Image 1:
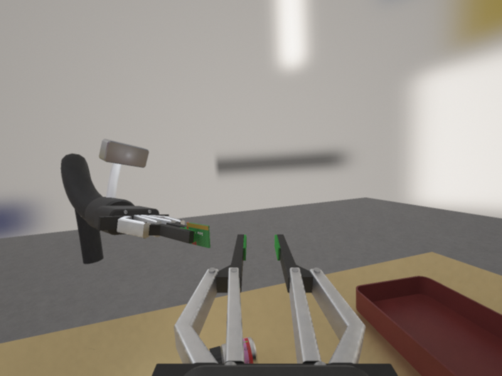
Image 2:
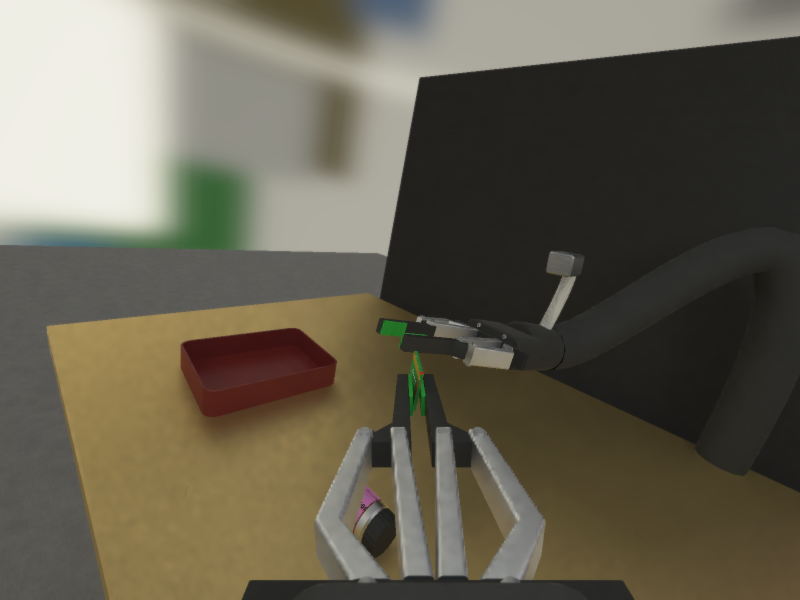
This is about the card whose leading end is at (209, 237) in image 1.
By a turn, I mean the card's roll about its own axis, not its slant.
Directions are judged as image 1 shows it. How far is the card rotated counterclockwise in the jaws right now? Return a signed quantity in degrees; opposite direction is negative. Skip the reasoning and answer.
11
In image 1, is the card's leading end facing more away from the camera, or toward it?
Toward
